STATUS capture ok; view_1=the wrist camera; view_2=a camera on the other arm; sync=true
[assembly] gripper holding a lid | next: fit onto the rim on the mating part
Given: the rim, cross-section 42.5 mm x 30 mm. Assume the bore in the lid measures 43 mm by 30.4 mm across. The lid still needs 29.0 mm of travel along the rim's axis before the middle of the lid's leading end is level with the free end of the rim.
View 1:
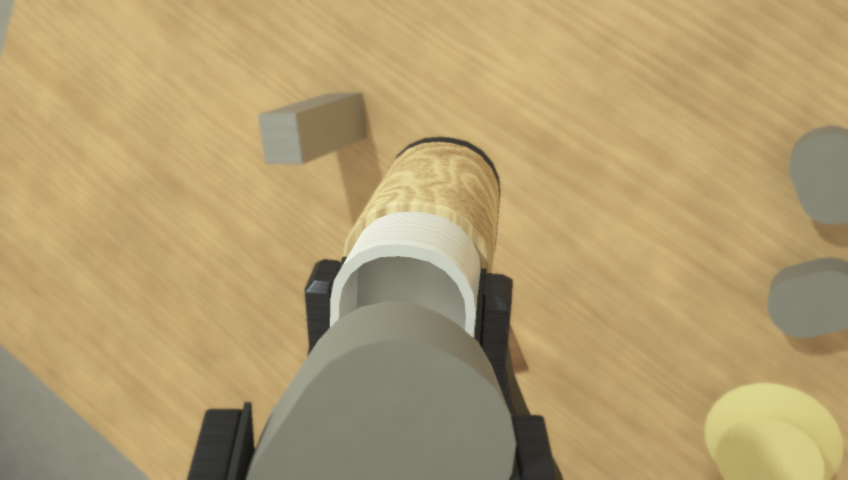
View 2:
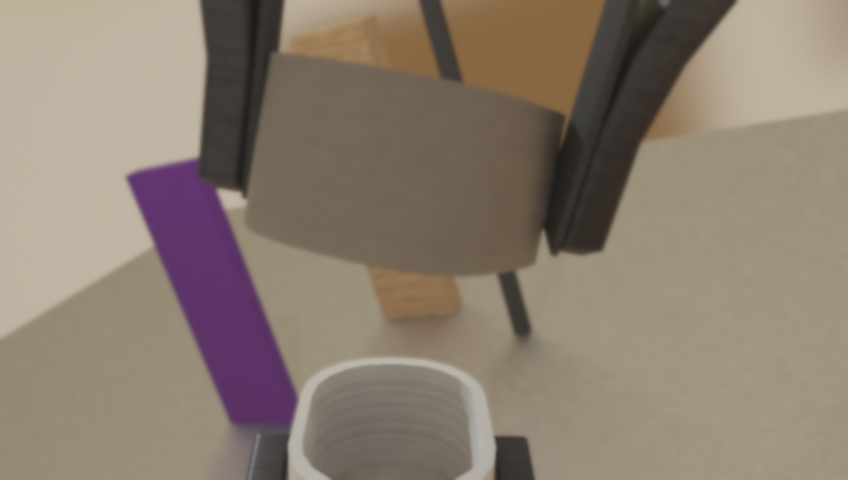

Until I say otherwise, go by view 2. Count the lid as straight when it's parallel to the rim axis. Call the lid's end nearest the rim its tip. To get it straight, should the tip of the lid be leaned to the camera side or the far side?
Lean it 10° to the far side.
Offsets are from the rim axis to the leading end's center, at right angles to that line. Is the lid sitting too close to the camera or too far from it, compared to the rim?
Too close
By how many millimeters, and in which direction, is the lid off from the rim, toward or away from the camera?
2.2 mm toward the camera
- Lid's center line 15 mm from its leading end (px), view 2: (417, 137)
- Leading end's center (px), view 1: (376, 425)
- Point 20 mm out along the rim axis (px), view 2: (396, 296)
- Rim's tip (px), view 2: (393, 418)
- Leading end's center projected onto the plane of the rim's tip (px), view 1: (400, 349)
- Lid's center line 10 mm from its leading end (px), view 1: (376, 450)
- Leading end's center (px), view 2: (398, 243)
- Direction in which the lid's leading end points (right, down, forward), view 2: [-0.19, 0.97, 0.13]
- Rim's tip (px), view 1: (400, 340)
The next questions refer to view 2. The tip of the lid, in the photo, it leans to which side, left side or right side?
left
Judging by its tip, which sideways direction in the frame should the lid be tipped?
Right
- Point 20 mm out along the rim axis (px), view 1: (384, 388)
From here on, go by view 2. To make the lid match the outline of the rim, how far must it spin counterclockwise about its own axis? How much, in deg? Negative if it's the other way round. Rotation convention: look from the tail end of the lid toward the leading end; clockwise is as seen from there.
30
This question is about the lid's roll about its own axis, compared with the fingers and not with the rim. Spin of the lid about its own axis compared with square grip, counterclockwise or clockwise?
Clockwise
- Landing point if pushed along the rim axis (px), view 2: (393, 425)
